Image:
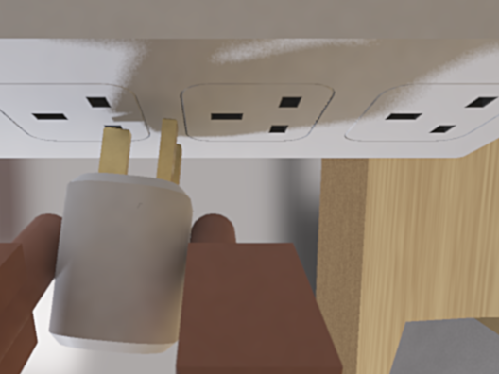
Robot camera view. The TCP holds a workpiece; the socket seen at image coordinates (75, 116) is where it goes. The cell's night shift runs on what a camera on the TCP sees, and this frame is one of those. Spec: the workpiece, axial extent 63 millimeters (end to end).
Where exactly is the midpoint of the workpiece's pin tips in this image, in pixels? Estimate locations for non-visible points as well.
x=142, y=132
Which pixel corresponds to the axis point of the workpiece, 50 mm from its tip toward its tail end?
x=124, y=296
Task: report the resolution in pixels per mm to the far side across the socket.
1.2
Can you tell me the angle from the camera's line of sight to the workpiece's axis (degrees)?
71.9°
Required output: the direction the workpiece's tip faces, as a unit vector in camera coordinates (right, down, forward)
[0.09, -0.99, 0.11]
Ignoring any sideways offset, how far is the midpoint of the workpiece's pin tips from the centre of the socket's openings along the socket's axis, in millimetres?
3.6 mm
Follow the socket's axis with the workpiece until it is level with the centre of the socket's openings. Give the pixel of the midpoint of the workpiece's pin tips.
x=142, y=120
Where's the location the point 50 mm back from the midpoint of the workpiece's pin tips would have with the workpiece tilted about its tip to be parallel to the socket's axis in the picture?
x=140, y=297
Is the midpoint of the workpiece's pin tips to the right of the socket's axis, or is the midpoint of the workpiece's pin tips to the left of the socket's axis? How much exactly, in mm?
Right, 19.9 mm
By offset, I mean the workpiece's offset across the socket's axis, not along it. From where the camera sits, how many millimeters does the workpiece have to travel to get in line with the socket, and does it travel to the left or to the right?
19.9 mm, to the left
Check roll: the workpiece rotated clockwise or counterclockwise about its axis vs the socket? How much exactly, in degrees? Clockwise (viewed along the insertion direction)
0.0°
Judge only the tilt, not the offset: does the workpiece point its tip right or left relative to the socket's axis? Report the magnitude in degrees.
Right, 5.2°
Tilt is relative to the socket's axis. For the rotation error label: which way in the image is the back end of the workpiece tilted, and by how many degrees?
Left, 5.2°
